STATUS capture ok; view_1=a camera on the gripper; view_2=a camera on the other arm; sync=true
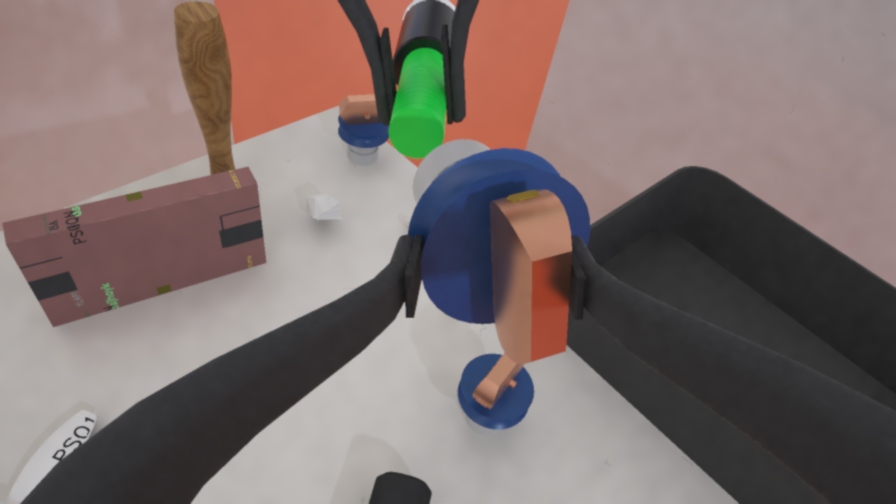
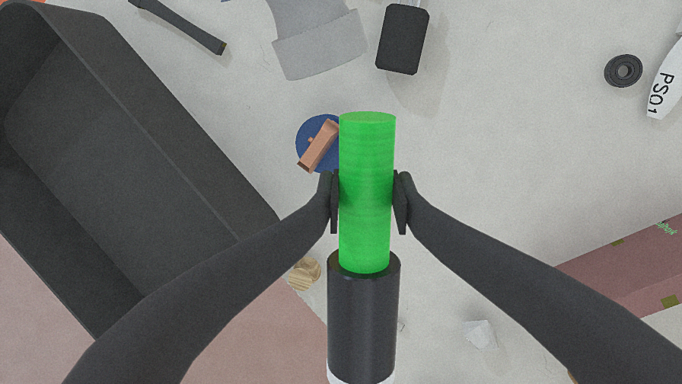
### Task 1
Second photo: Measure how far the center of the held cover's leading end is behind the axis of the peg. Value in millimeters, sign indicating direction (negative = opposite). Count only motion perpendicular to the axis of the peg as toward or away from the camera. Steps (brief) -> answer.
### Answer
The second photo: leading end at (327, 63), peg at (367, 116)
The first photo: leading end at (456, 182), peg at (416, 134)
Let g be the gap along the axis, d the offset away from the second photo's camera, and s the offset to the right in the second photo
s ≈ -10.8 mm
In the second photo it looks 14.1 mm out along the axis: 0.98 g + 0.21 d + 0.01 s = 14.1
In the first photo it looks 10.5 mm out along the axis: 0.48 g + 0.86 d + 0.2 s = 10.5
Solving: g = 12.9 mm, d = 7.5 mm
Answer: 7.5
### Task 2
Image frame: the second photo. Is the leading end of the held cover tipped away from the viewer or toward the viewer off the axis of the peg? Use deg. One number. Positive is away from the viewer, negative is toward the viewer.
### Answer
3
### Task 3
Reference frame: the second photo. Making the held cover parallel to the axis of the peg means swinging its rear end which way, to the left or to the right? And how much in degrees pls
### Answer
Right, 20°
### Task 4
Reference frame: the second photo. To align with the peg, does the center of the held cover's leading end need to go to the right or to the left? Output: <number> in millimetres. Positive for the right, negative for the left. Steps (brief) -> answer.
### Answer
Leading end at (327, 63), peg at (367, 116)
Gap along the axis ≈ 12.9 mm
Pushed straight on, it lands at (328, 110)
Its miss has a component of 39.5 px to the left
Scale that way ≈ 3.66 px/mm
Offset = 39.5 / 3.66 = 10.8 mm
Answer: 10.8
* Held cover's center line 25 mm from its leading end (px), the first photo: (492, 230)
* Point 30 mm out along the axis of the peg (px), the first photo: (407, 196)
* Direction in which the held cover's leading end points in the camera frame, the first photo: [-0.32, -0.54, 0.78]
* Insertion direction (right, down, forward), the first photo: [0.03, -0.63, 0.77]
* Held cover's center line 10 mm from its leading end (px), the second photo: (314, 26)
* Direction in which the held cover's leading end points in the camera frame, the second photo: [0.34, 0.86, 0.38]
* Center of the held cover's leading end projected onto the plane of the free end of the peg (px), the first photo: (457, 156)
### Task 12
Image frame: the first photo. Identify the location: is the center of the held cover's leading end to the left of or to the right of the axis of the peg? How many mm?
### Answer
Right, 11.8 mm
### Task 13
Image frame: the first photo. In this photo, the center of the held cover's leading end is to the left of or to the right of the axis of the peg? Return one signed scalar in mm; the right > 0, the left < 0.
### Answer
11.8
